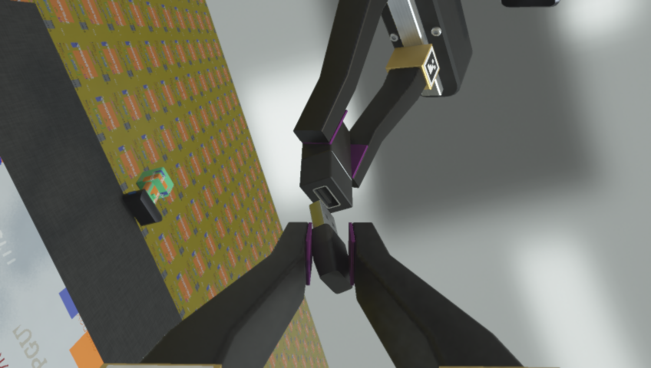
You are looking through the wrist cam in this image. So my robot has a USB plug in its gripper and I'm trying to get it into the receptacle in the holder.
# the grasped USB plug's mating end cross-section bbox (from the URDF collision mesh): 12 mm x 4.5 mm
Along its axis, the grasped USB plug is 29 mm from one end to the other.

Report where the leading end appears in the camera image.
(321, 211)
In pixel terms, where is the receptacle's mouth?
(326, 197)
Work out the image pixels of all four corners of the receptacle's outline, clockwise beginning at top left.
(313, 189), (325, 186), (339, 204), (328, 207)
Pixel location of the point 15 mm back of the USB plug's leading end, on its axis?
(328, 244)
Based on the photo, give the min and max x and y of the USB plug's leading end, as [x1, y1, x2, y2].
[308, 199, 334, 222]
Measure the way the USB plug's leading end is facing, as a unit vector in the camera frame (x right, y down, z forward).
[-0.16, -0.70, 0.69]
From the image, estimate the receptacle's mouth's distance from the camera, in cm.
15.6 cm
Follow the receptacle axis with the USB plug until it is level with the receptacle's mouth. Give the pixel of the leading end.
(322, 190)
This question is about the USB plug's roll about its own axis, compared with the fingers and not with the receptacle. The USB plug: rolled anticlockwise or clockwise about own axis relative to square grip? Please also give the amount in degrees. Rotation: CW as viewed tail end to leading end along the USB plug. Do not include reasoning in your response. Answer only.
25 degrees anticlockwise
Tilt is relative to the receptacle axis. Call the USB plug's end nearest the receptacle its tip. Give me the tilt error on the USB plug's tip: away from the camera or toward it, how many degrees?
Away from the camera, 5°
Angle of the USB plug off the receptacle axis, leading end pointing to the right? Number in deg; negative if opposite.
-10
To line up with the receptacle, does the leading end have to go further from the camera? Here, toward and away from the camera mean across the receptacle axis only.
Yes
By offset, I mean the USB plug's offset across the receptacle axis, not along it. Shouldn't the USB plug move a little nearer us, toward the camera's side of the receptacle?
No
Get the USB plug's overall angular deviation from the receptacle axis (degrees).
11
